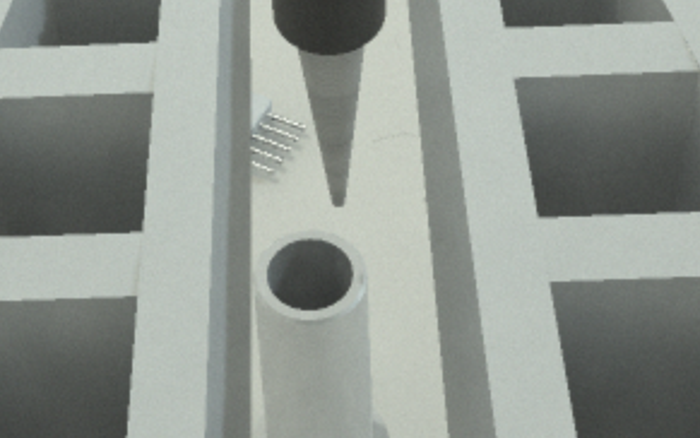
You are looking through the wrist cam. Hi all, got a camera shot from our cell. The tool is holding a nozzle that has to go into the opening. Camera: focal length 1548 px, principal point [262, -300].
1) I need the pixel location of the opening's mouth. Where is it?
[309, 273]

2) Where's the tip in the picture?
[338, 201]

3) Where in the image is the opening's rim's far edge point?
[308, 238]

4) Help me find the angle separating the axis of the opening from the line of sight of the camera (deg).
39

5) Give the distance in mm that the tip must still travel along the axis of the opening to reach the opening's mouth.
10 mm

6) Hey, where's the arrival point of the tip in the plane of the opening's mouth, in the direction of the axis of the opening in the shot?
[341, 266]

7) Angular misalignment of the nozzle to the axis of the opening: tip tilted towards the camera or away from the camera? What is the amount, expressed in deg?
8 deg away

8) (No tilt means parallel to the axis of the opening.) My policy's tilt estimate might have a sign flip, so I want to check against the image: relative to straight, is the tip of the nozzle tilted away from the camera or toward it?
The tip is tilted away from the camera.
